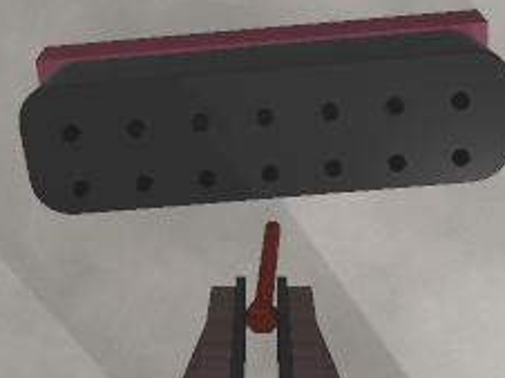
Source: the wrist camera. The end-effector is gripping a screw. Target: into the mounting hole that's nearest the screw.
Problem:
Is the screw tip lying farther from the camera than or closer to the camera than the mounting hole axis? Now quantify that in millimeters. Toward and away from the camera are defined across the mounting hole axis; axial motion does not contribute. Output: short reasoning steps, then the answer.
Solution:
Tip at [272, 226], mounting hole at [270, 173]
Gap along the axis ≈ 23.6 mm
Pushed straight in, it lands at [271, 184]
Its miss has a component of 10.5 px farther from the camera
Scale that way ≈ 3.24 px/mm
Offset = 10.5 / 3.24 = 3.2 mm
Answer: 3.2 mm farther
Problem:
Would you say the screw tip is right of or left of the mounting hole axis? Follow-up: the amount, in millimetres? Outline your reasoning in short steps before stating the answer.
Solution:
Tip at [272, 226], mounting hole at [270, 173]
Gap along the axis ≈ 23.6 mm
Pushed straight in, it lands at [271, 184]
Its miss has a component of 0.6 px right
Scale that way ≈ 3.55 px/mm
Offset = 0.6 / 3.55 = 0.2 mm
Answer: 0.2 mm right
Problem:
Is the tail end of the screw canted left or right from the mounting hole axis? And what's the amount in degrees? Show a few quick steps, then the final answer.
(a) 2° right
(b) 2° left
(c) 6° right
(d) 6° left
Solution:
Tip at [272, 226]
30 mm back along its center line: [262, 315]
If it were straight, that would be at [276, 302]
The difference has a component of 14.5 px left
At about 4.86 px/mm, that's 14.5 / 4.86 = 3.0 mm
Its tail end leans asin(3.0 / 30) = 6° that way, so its tip points right
Answer: d
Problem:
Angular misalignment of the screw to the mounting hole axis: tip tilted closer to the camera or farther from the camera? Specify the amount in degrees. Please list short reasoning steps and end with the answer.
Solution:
Tip at [272, 226]
30 mm back along its center line: [262, 315]
If it were straight, that would be at [276, 302]
The difference has a component of 13.6 px farther from the camera
At about 4.19 px/mm, that's 13.6 / 4.19 = 3.2 mm
Its tail end leans asin(3.2 / 30) = 6° that way, so its tip points closer to the camera
Answer: 6° closer
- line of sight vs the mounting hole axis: 25°
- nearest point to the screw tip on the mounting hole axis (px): [271, 215]
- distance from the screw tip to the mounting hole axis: 3.3 mm
